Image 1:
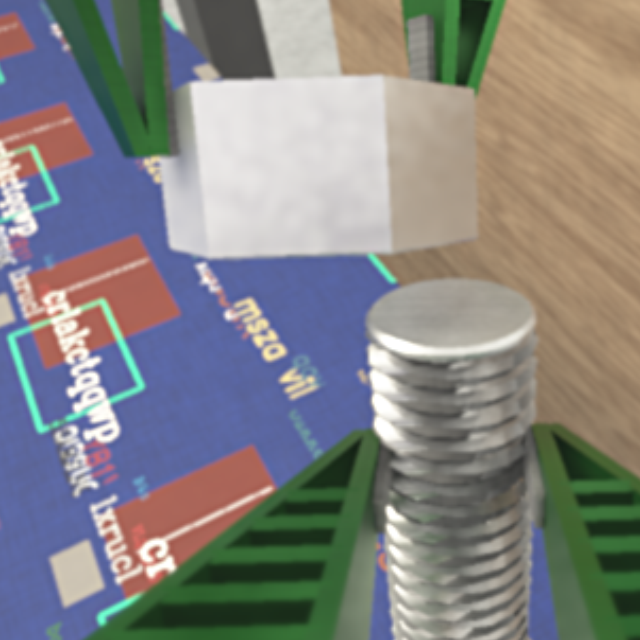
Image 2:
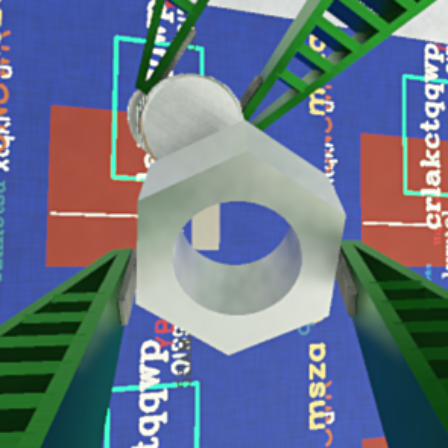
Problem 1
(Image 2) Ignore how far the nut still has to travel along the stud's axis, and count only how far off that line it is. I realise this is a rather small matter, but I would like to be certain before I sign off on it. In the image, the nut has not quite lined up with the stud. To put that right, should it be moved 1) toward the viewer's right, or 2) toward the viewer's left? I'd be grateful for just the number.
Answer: 2

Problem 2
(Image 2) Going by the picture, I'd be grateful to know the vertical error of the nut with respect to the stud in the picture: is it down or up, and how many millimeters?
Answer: Down, 16 mm

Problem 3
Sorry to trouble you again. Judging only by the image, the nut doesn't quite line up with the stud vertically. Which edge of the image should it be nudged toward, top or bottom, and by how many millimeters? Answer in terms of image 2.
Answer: Top, 16 mm

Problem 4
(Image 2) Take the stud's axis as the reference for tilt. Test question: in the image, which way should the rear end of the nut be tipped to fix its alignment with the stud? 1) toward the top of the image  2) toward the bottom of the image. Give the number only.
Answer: 1

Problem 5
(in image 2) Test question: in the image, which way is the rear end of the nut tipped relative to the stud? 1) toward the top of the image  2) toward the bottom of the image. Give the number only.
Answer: 2

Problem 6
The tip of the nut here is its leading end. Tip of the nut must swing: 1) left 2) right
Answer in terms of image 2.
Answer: 1
